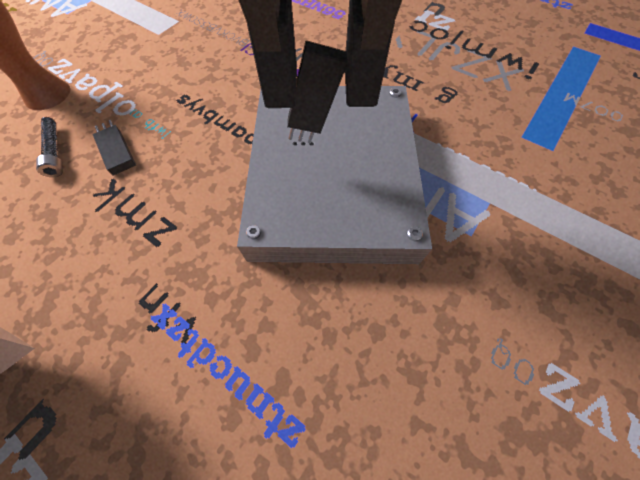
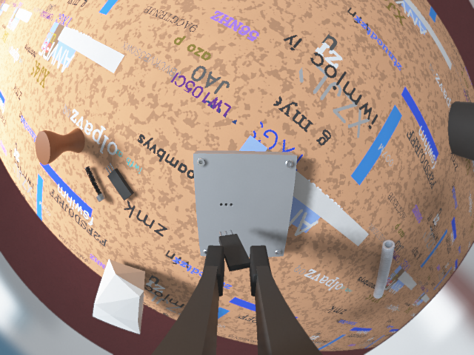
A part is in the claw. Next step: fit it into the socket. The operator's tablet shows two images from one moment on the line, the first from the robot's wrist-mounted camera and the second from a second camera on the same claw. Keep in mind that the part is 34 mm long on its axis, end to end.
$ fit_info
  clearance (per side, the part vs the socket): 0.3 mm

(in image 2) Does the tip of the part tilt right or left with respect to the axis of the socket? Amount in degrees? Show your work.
Tip at (225, 231)
30 mm back along its center line: (238, 262)
If it were straight, that would be at (222, 262)
The difference has a component of 15.9 px right
At about 1.92 px/mm, that's 15.9 / 1.92 = 8.3 mm
Its back end leans asin(8.3 / 30) = 16° that way, so its tip points left
Final answer: left, 16°

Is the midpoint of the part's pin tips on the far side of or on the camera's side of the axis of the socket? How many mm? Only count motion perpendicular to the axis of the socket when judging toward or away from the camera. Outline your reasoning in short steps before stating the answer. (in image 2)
Image 2: tip at (225, 231), socket at (226, 204)
Image 1: tip at (299, 140), socket at (303, 143)
Let g be the gap along the axis, d the offset away from image 2's camera, and s the offset to the right in image 2
s ≈ 1.3 mm
In image 2 it looks 17.6 mm out along the axis: 0.42 g + 0.91 d - 0.01 s = 17.6
In image 1 it looks 1.2 mm out along the axis: 0.69 g - 0.71 d - 0.15 s = 1.2
Solving: g = 14.9 mm, d = 12.5 mm
Final answer: far side, 12.5 mm
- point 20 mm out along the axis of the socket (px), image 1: (300, 103)
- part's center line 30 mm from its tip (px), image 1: (322, 64)
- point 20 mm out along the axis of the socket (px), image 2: (224, 218)
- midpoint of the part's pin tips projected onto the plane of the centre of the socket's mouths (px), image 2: (226, 220)
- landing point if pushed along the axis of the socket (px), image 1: (302, 167)
